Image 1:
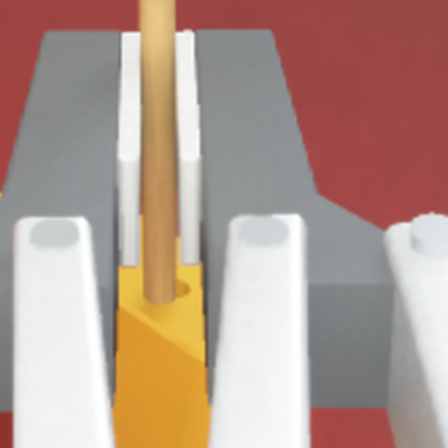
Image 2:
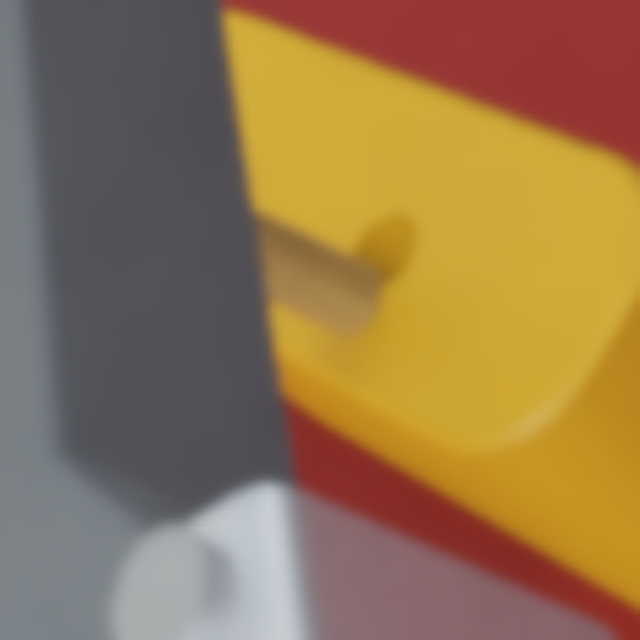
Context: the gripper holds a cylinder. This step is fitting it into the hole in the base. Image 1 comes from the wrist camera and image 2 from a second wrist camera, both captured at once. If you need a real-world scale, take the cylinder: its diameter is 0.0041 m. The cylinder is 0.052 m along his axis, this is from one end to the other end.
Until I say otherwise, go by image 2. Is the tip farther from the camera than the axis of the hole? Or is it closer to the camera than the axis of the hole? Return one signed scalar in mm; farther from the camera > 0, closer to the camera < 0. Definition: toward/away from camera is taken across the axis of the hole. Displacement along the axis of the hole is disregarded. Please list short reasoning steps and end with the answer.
Image 2: tip at (358, 301), hole at (383, 251)
Image 1: tip at (160, 296), hole at (171, 287)
Let g be the gap along the axis, d the offset away from image 2's camera, and s the offset downward in image 2
s ≈ 2.9 mm
In image 2 it looks -0.6 mm out along the axis: 0.78 g + 0.63 d - 0.01 s = -0.6
In image 1 it looks -1.2 mm across the axis (right is positive): -0.67 d - 0.74 s = -1.2
Solving: g = 0.4 mm, d = -1.4 mm
So: -1.4
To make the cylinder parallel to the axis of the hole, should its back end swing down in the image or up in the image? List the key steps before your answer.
Tip at (358, 301)
10 mm back along its center line: (219, 233)
If it were straight, that would be at (237, 206)
The difference has a component of 31.8 px down in the image
At about 19.26 px/mm, that's 31.8 / 19.26 = 1.7 mm
Its back end leans asin(1.7 / 10) = 10° that way, so its tip points up in the image
So: up
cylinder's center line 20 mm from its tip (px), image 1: (159, 156)
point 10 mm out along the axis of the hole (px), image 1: (182, 216)
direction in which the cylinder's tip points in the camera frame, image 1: [0.01, 0.93, 0.37]
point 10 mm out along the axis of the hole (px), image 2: (264, 156)
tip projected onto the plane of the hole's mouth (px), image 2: (364, 305)
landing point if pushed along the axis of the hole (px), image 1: (159, 299)
